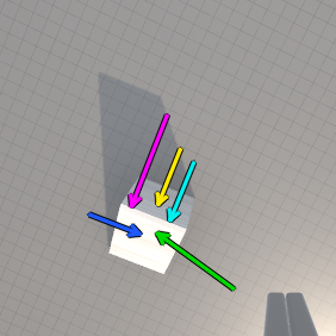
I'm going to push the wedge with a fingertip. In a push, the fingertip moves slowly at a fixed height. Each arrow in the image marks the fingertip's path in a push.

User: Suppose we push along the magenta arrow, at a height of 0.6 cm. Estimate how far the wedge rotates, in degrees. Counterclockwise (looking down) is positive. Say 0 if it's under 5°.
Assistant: 39
